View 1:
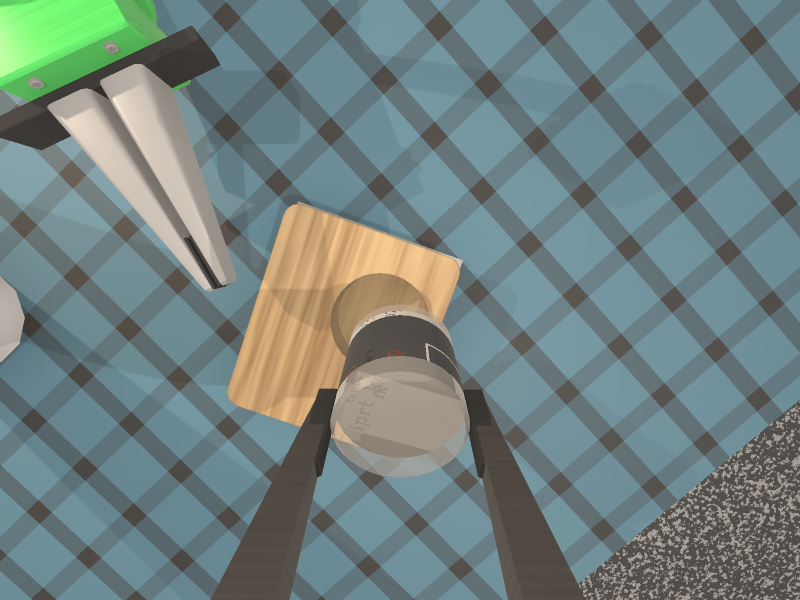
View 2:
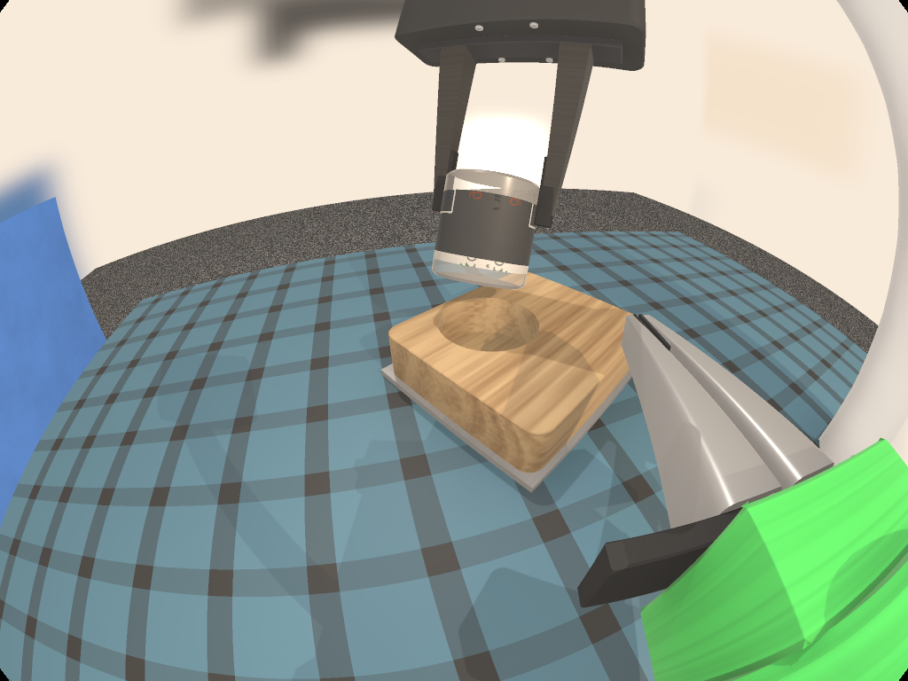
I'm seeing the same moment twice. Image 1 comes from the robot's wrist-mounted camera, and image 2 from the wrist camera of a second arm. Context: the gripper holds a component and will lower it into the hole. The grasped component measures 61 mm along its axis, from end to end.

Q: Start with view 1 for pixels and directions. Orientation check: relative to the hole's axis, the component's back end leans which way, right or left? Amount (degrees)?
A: left, 0.7°
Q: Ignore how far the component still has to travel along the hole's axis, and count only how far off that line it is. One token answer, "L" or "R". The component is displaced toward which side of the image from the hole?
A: R
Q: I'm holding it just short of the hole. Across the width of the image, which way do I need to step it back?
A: To the left.
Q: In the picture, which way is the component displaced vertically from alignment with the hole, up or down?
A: Down
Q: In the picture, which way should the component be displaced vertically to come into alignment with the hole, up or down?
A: Up
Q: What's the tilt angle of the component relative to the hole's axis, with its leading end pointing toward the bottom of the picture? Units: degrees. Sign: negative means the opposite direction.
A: -20.1
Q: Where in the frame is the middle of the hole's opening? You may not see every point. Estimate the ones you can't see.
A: (380, 322)
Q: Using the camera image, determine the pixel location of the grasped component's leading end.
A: (400, 348)
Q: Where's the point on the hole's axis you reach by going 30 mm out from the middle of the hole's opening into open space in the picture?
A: (377, 331)
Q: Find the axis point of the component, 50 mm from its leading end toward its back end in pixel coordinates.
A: (400, 412)
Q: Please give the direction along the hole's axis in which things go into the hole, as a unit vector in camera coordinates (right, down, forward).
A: [-0.01, -0.09, 1.00]
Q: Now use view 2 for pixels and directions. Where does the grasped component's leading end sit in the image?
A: (477, 279)
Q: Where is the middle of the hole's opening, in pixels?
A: (488, 321)
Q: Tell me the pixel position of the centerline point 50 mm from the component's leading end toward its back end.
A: (491, 197)
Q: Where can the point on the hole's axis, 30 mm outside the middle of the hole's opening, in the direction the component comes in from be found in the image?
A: (490, 274)
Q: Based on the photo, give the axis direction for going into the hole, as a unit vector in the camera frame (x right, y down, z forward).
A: [0.01, 0.82, 0.57]
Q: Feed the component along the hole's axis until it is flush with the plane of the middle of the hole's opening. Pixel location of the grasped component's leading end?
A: (477, 308)
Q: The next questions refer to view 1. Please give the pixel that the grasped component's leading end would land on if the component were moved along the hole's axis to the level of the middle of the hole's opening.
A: (400, 341)
